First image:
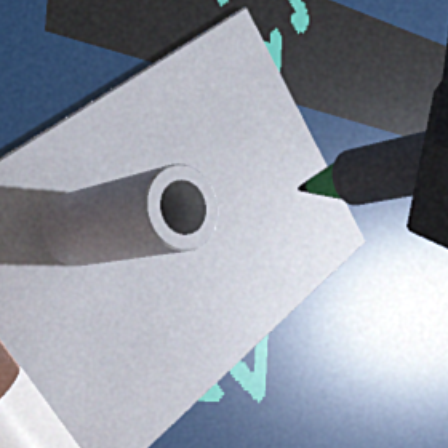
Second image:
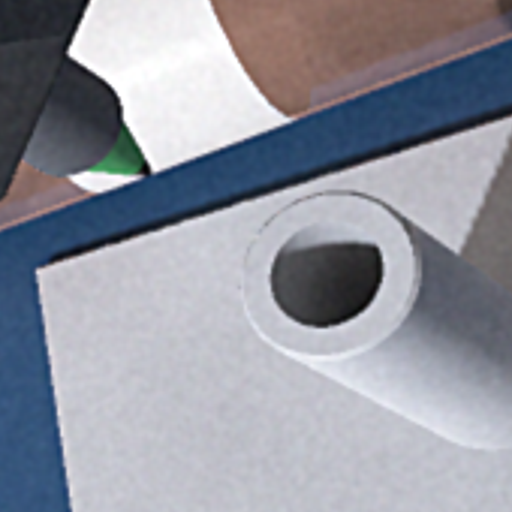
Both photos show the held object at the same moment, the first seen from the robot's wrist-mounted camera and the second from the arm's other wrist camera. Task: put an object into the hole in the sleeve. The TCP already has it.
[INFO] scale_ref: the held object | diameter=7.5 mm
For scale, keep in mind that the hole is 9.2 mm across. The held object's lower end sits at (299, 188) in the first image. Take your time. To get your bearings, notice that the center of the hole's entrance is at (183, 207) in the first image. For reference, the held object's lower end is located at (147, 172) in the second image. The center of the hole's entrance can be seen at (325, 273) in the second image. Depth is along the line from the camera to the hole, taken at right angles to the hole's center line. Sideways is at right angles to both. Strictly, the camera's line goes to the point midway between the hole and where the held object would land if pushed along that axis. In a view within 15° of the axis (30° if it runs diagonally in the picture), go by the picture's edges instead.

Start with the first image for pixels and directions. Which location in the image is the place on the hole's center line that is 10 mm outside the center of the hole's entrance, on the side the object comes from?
(219, 199)
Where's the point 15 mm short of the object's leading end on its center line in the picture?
(375, 172)
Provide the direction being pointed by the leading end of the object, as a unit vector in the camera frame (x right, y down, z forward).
[-0.63, 0.06, 0.77]
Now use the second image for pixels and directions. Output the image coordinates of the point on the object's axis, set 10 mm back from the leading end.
(77, 128)
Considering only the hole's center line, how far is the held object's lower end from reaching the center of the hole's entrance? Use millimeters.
28.8 mm
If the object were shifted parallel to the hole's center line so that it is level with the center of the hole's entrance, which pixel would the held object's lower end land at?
(316, 274)
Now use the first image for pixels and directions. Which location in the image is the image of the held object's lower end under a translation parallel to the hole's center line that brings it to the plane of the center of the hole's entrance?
(185, 211)
